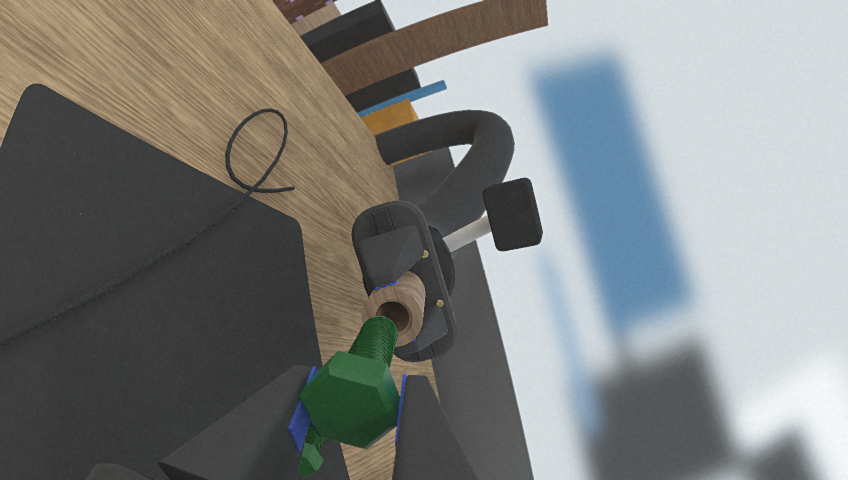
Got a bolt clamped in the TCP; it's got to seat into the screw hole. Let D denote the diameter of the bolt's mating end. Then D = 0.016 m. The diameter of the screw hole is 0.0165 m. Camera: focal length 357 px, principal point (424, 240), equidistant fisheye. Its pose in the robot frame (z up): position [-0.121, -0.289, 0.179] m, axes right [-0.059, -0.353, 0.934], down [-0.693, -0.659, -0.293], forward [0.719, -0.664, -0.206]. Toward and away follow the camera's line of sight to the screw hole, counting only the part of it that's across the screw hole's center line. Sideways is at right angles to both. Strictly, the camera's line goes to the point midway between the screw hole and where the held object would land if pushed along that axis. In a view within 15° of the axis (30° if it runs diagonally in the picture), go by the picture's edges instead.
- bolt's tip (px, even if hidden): (380, 332)

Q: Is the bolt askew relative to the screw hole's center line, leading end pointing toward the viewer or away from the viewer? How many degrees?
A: 0 degrees
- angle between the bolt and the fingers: 16 degrees
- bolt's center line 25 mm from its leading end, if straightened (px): (369, 357)
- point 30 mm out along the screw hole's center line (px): (383, 342)

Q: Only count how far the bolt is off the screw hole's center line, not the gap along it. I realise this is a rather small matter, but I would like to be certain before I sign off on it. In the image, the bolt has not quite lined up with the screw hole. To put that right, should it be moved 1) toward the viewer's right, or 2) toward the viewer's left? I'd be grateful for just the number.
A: 1
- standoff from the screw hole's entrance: 20.4 mm

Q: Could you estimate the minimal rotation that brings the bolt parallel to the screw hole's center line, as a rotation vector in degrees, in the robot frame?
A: [0, 0, 0]
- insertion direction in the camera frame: [0.03, -0.11, 0.99]
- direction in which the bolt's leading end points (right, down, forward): [0.03, -0.11, 0.99]

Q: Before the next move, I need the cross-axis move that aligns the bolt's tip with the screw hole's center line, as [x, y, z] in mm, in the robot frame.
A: [-0.7, -1.5, 2.3]
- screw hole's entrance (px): (391, 318)
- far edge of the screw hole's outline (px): (386, 333)
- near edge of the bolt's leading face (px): (385, 317)
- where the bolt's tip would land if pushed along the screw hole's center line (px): (386, 317)
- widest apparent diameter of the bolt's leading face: 34 px
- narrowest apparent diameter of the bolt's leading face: 31 px

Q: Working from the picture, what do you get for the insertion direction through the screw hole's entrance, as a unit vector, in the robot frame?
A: [0.79, -0.60, -0.14]
